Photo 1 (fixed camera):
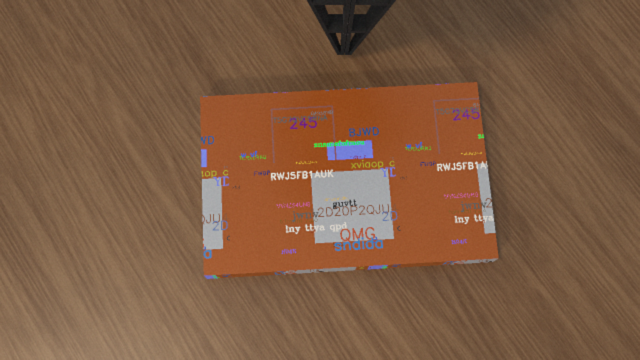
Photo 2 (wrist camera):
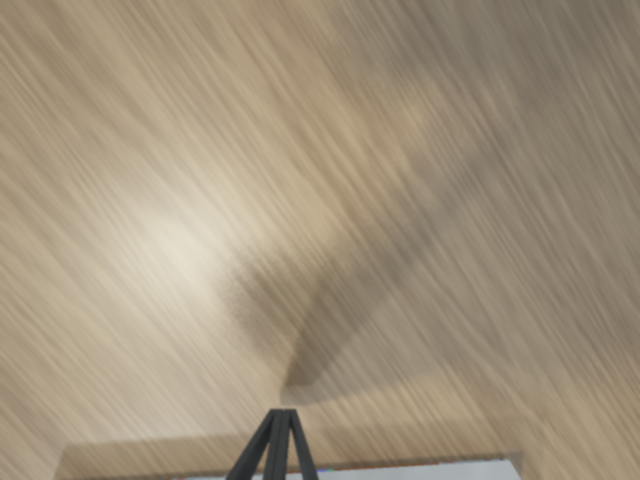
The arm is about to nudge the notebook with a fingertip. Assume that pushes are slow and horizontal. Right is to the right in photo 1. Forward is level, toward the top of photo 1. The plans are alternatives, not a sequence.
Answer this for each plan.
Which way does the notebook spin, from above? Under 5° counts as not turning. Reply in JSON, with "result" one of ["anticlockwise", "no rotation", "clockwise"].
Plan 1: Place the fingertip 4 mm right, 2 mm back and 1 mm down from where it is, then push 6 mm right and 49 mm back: {"result": "clockwise"}
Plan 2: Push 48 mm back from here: {"result": "no rotation"}
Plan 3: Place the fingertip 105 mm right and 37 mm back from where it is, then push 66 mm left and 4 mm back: {"result": "anticlockwise"}
